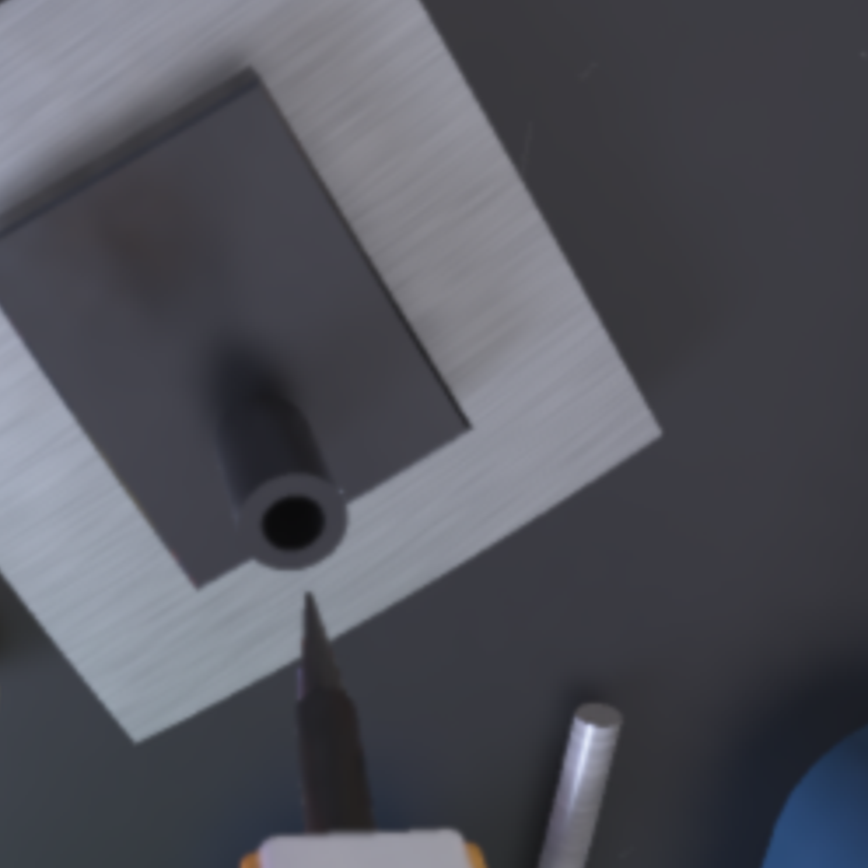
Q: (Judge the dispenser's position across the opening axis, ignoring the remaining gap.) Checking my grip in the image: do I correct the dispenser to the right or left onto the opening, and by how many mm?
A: Right, 1.3 mm
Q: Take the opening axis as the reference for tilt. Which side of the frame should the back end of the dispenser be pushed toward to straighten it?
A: Right
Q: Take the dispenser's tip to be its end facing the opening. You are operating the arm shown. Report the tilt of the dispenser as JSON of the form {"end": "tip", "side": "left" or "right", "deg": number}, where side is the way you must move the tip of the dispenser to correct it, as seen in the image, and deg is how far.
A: {"end": "tip", "side": "left", "deg": 5}
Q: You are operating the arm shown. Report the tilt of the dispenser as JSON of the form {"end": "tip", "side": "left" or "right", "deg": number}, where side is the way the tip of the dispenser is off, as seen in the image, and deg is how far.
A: {"end": "tip", "side": "right", "deg": 5}
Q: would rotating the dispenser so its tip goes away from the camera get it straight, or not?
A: no
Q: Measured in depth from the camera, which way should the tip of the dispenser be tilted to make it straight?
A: Toward the camera
